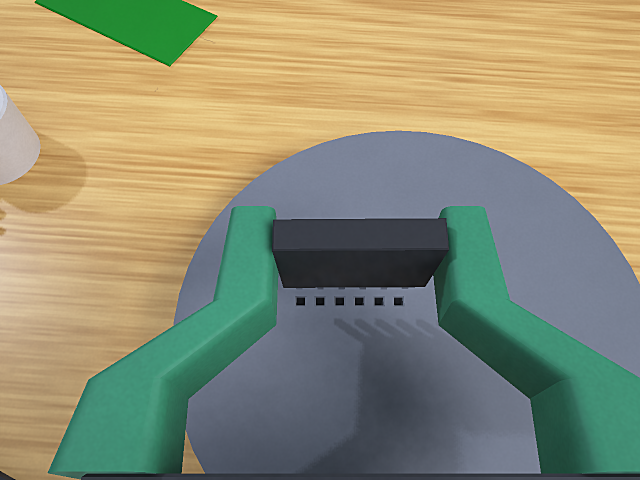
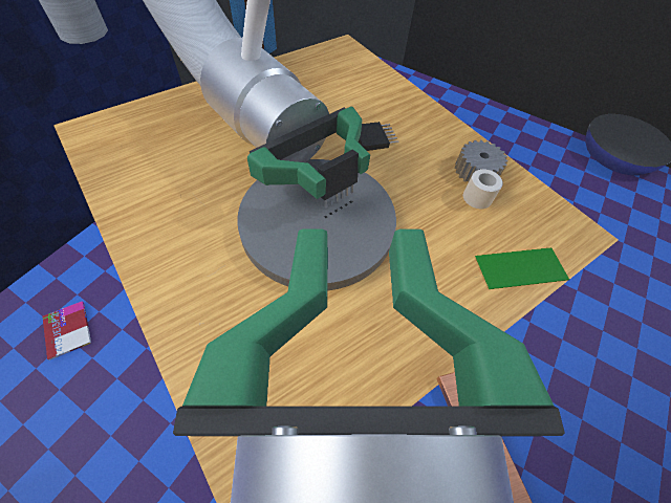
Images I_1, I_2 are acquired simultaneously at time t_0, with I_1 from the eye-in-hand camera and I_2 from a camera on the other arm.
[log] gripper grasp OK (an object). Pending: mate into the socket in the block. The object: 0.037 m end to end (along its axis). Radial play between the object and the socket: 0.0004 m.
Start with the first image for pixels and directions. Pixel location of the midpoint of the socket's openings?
(349, 301)
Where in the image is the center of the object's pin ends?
(352, 286)
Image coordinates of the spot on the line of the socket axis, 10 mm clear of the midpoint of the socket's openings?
(351, 286)
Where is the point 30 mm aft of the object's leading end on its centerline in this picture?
(358, 246)
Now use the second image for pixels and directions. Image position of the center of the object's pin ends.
(339, 199)
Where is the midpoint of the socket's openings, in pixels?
(338, 208)
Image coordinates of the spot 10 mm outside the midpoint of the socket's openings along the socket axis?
(339, 200)
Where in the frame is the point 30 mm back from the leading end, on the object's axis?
(338, 167)
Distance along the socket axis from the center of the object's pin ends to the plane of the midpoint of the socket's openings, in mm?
10.6 mm
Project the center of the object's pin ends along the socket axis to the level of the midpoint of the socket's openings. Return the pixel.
(338, 208)
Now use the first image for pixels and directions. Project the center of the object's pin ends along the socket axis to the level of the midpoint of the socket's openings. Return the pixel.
(349, 302)
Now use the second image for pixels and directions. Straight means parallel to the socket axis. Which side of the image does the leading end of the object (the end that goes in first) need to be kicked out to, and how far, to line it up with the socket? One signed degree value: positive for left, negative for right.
5°
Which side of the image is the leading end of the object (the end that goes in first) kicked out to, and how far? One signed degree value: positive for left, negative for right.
-5°
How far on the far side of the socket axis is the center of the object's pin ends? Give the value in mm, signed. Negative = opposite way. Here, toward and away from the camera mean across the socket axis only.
0.2
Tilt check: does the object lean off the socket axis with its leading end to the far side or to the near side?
near side
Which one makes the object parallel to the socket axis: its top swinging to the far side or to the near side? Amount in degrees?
near side, 6 degrees
